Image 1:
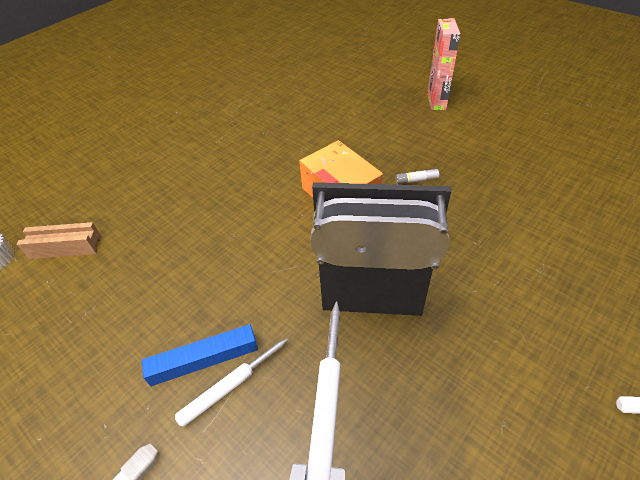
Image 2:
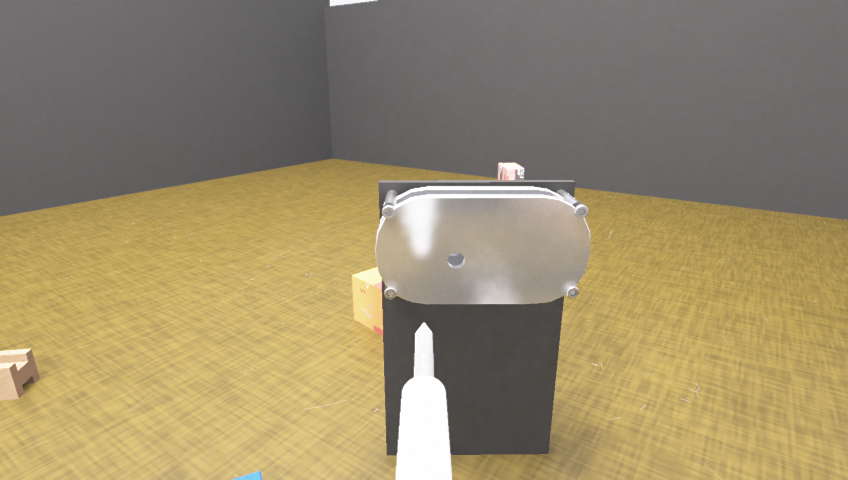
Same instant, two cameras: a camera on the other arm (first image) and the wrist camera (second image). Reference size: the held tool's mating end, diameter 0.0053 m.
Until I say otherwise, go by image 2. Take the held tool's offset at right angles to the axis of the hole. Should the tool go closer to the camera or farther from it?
Closer

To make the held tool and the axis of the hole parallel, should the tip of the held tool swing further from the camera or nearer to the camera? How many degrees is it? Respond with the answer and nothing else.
nearer, 2°

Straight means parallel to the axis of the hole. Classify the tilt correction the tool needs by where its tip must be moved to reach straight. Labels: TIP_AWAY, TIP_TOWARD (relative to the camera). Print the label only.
TIP_TOWARD

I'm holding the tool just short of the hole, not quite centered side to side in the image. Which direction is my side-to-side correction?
Rightward.

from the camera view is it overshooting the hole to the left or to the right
to the left
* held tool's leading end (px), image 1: (336, 301)
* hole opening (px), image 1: (361, 248)
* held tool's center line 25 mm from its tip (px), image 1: (332, 340)
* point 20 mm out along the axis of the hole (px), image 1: (359, 276)
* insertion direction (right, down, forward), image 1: [0.10, -0.76, 0.64]
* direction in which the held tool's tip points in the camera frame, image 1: [0.11, -0.74, 0.66]
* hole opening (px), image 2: (456, 260)
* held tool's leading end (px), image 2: (423, 323)
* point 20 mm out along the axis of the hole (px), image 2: (460, 281)
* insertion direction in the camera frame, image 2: [-0.01, -0.31, 0.95]
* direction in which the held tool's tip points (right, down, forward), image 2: [0.00, -0.28, 0.96]
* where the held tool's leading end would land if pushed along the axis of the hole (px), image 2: (423, 283)
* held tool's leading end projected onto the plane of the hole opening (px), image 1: (340, 257)

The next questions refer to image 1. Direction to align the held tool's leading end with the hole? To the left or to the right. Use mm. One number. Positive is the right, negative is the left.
12

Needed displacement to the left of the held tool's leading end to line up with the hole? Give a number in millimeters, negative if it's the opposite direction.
-12

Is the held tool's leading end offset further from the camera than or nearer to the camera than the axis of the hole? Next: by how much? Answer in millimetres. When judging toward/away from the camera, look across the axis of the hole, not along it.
further, 10 mm

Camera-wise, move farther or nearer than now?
Nearer
